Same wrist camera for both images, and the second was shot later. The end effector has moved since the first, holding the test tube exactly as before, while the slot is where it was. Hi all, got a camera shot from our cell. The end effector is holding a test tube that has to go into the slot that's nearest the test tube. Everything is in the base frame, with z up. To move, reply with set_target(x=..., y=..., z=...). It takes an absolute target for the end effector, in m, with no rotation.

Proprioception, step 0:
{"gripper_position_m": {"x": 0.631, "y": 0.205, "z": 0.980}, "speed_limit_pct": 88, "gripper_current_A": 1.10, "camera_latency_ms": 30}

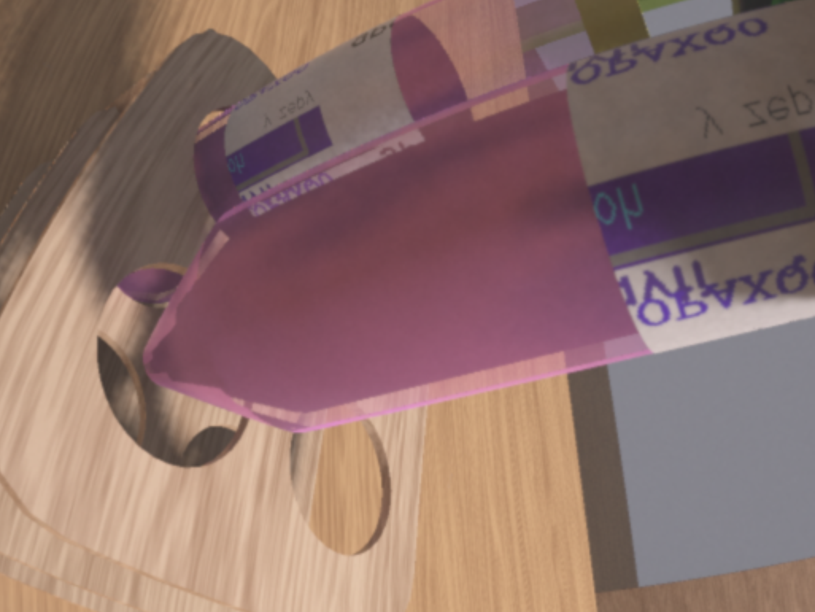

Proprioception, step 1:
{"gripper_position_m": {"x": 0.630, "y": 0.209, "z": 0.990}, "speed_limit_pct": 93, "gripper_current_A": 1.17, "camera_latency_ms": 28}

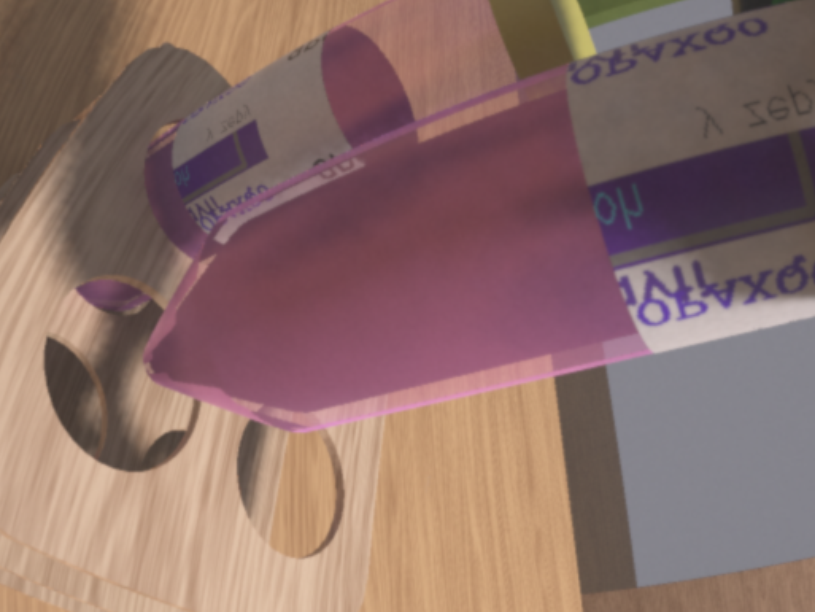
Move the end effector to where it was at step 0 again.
set_target(x=0.631, y=0.205, z=0.980)
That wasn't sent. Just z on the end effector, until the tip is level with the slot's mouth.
set_target(x=0.630, y=0.209, z=0.980)
